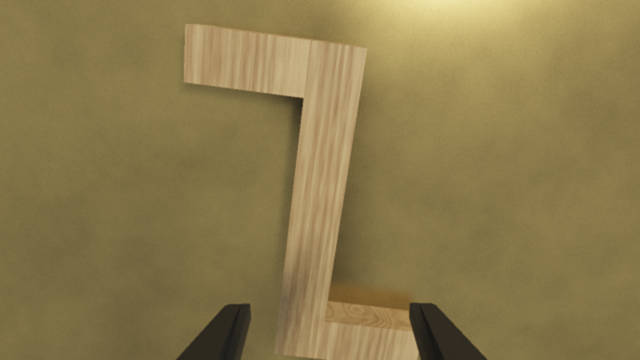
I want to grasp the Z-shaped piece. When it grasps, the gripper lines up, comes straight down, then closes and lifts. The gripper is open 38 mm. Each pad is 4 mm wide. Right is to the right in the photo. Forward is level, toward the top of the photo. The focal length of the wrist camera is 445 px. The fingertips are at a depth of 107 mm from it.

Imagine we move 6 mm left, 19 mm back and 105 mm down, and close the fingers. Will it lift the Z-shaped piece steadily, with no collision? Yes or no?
Yes

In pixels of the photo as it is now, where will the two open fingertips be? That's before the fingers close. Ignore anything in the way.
[275, 211] and [354, 210]
